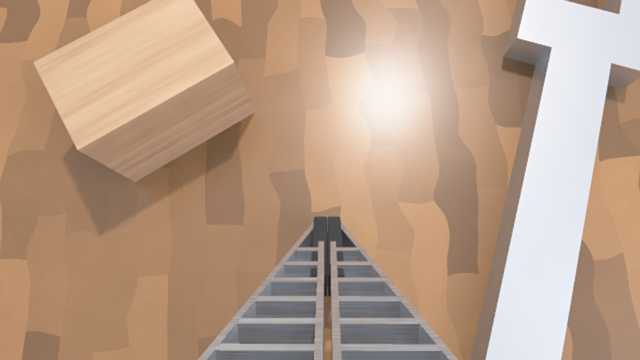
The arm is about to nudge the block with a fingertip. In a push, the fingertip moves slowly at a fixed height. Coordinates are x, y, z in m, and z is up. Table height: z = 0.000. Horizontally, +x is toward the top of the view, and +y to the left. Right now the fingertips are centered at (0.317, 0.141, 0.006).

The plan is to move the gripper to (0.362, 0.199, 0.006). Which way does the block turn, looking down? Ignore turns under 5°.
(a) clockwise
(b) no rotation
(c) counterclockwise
b

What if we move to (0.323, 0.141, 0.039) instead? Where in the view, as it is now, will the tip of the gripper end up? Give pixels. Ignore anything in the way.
(327, 191)

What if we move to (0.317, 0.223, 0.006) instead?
(122, 226)

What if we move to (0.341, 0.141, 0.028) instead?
(326, 150)

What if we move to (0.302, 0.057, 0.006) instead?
(546, 262)

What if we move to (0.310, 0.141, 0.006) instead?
(327, 242)
